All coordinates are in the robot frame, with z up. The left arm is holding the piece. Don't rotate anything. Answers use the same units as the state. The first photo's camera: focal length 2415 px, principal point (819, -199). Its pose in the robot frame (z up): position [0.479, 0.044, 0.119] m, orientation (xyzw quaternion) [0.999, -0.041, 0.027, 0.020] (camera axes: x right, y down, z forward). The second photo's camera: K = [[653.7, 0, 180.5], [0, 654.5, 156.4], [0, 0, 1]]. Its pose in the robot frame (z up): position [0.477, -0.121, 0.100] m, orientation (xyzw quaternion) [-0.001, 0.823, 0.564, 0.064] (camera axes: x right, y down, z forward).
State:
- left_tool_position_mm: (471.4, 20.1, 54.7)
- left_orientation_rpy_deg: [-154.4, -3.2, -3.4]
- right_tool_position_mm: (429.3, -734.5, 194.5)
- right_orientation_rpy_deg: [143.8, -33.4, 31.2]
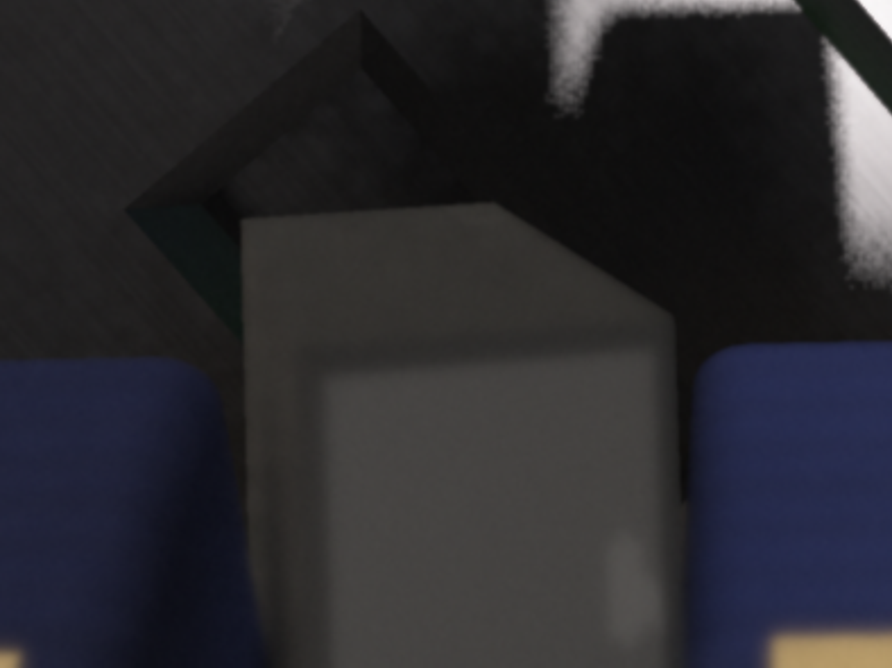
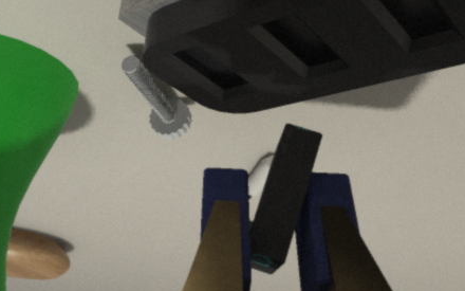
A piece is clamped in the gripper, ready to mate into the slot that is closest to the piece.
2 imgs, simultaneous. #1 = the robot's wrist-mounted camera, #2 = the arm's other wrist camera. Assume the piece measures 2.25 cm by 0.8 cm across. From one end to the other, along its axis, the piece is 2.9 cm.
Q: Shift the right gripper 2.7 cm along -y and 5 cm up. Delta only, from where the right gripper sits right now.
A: (0.0, -27.0, 50.0)
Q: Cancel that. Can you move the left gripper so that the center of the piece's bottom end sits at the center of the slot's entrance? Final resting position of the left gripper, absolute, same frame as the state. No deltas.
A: (471.6, 20.3, 30.4)
